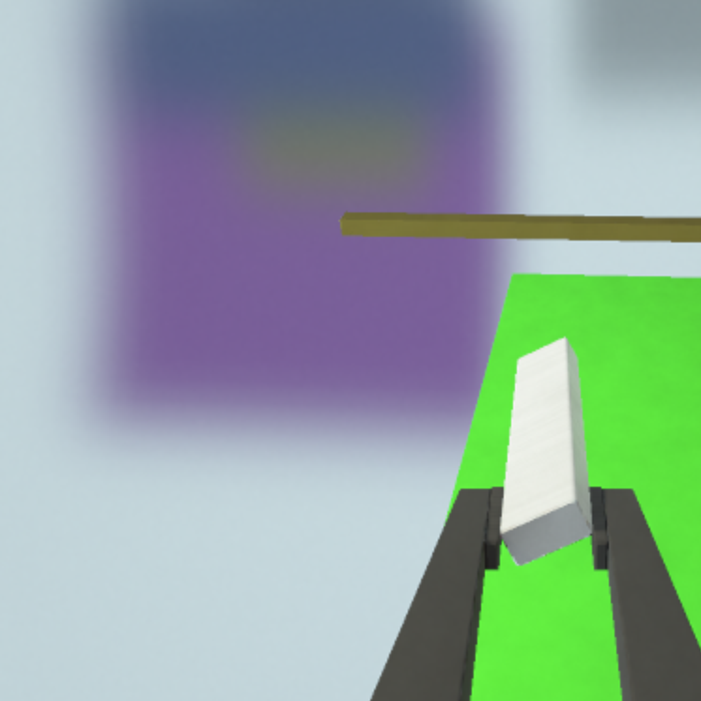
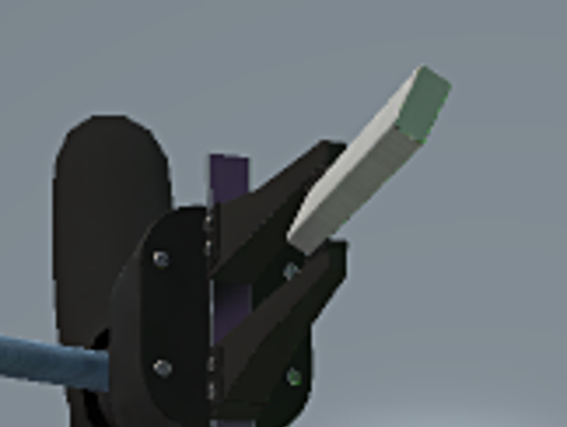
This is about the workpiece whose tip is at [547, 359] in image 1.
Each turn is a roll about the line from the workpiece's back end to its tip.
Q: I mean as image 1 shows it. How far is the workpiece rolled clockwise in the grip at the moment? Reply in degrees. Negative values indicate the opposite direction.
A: -26
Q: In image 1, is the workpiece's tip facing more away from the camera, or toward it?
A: Away
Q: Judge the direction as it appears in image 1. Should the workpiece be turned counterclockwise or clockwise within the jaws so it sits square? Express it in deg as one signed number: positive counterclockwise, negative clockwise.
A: -26
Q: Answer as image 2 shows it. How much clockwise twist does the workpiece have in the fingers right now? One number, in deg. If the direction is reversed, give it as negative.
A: 26
